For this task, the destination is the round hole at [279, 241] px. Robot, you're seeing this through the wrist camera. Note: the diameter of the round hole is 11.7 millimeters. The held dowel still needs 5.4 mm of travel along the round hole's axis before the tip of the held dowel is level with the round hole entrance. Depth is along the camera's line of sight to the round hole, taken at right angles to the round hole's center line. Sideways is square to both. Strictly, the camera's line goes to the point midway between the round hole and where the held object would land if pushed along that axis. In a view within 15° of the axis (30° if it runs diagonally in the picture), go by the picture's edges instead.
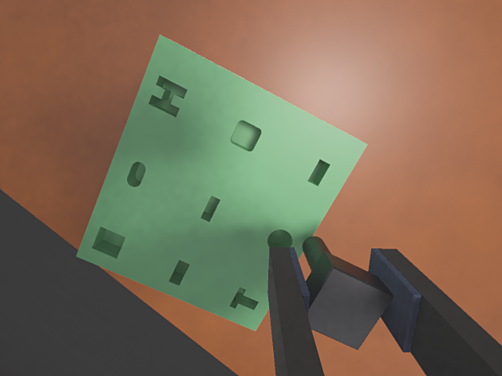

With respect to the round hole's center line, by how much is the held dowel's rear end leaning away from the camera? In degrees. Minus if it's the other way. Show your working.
Tip at (313, 246)
30 mm back along its center line: (331, 282)
If it were straight, that would be at (332, 286)
The difference has a component of 3.6 px towards the camera
At about 2.53 px/mm, that's 3.6 / 2.53 = 1.4 mm
Its rear end leans asin(1.4 / 30) = 3° that way, so its tip points away from the camera
=> -3
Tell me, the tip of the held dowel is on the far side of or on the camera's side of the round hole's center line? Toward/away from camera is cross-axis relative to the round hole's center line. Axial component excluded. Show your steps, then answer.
Tip at (313, 246), round hole at (279, 241)
Gap along the axis ≈ 5.4 mm
Pushed straight in, it lands at (310, 241)
Its miss has a component of 10.1 px away from the camera
Scale that way ≈ 1.96 px/mm
Offset = 10.1 / 1.96 = 5.2 mm
=> far side
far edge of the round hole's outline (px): (283, 251)
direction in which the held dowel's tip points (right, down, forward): [0.01, -0.21, 0.98]
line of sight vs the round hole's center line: 26 deg
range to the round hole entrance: 13.4 cm
